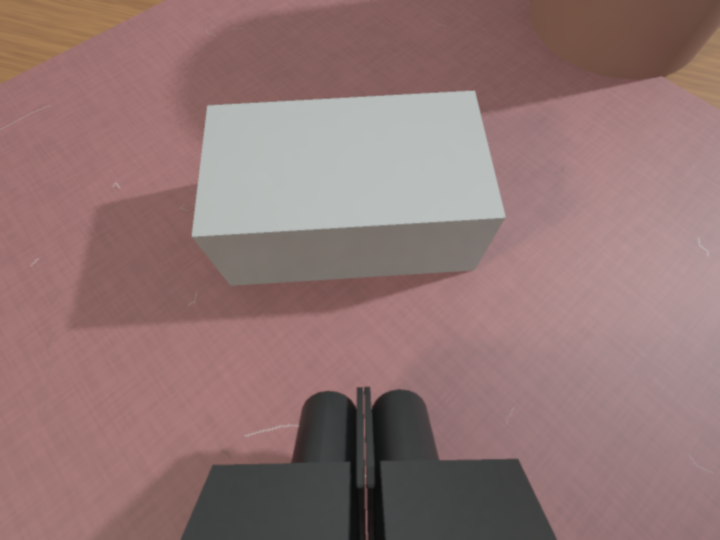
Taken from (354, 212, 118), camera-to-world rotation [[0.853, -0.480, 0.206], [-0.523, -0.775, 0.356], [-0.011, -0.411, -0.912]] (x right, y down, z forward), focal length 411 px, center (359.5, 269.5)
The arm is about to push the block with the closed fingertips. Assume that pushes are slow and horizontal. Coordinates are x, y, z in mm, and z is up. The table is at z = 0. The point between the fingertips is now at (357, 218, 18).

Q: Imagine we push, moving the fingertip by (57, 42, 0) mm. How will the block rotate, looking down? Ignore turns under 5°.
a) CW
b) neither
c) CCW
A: c
